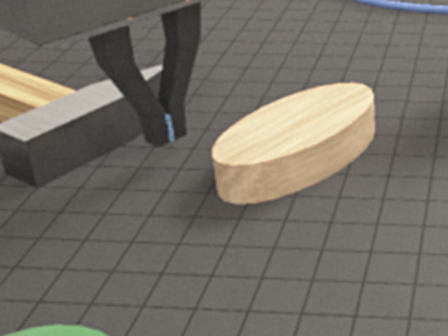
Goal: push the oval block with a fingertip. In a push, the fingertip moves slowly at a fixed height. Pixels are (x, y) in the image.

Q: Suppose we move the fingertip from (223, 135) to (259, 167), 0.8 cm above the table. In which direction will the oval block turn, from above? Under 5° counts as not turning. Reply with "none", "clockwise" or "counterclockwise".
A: counterclockwise
